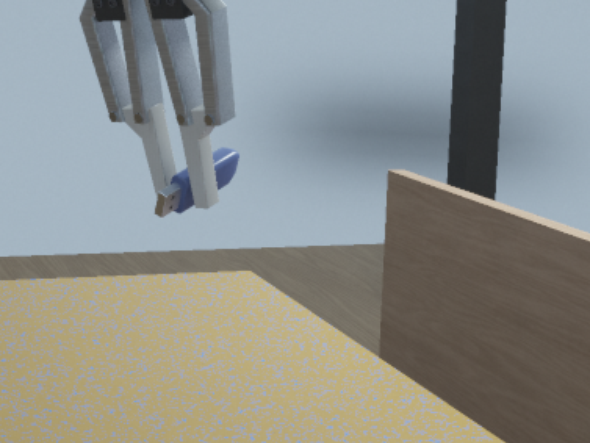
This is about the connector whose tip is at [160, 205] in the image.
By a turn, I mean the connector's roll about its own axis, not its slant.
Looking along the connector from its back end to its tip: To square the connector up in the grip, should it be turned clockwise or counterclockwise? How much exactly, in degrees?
26° clockwise

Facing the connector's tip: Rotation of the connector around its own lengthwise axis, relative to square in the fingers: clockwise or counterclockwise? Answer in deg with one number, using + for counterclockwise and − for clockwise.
-26
